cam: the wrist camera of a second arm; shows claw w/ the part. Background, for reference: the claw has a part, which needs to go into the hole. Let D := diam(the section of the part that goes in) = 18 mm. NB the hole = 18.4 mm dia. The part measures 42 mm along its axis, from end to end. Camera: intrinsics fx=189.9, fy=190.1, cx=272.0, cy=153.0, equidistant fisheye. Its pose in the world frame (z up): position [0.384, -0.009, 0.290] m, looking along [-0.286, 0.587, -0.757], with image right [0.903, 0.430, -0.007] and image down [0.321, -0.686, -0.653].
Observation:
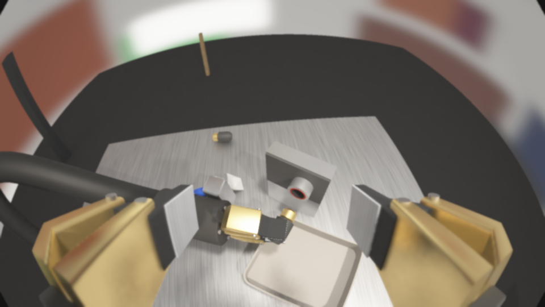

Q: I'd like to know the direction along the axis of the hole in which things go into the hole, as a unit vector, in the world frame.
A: [0.08, 1.00, 0.00]
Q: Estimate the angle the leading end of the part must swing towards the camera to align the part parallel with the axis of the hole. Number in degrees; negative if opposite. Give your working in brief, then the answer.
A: If it were straight, the part would be seen about 67° from end-on
It's seen about 74° from end-on
Its back end leans 74 - 67 = 7° farther from the camera, so its leading end points closer to the camera
Final answer: -7
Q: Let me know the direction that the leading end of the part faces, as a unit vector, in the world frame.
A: [0.08, 0.99, 0.12]
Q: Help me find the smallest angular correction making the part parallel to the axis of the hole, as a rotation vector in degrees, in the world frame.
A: [-7, 1, 0]
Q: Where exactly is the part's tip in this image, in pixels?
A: (291, 210)
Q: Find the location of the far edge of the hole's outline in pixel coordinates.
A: (296, 197)
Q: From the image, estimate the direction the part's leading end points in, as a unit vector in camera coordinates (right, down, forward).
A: [0.50, -0.73, 0.47]
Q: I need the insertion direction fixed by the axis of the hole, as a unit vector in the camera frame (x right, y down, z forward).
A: [0.50, -0.66, 0.56]
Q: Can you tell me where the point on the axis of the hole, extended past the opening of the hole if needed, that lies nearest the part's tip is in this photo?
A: (289, 208)
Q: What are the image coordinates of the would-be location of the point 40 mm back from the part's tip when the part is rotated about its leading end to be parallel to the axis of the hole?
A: (274, 239)
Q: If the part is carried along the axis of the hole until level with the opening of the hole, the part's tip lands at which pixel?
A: (299, 195)
